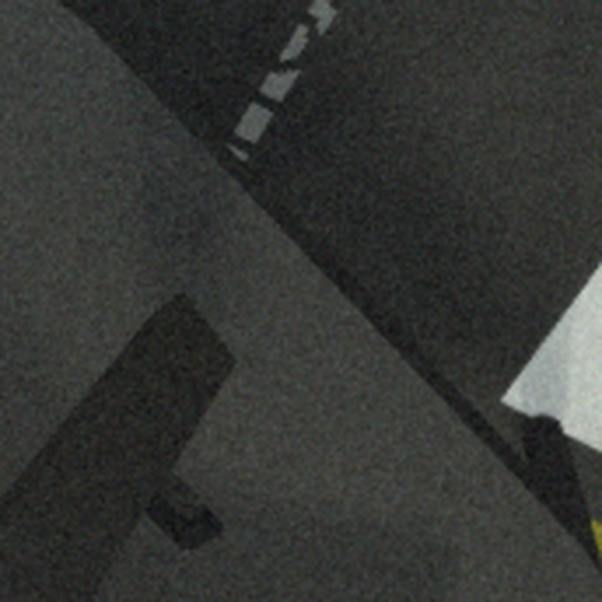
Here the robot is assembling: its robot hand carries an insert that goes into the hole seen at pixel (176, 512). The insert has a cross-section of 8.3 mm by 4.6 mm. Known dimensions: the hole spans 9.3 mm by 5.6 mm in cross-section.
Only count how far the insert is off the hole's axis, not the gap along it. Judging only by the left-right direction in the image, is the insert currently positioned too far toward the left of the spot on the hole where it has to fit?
No

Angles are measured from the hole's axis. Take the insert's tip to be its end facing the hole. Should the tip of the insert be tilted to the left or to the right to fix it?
The tip should be tilted to the left.

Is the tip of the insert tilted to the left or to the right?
The tip is tilted to the right.

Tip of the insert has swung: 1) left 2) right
2

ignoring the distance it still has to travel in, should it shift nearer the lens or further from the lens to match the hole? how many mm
further from the lens, 22.8 mm

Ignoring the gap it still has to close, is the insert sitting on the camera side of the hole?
Yes

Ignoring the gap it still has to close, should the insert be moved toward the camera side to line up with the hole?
No

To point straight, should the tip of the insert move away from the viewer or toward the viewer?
toward

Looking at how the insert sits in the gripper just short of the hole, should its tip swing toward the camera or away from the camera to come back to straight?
Its tip should swing 13° toward the camera.

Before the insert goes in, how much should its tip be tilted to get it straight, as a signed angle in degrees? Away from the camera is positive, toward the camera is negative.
-13°
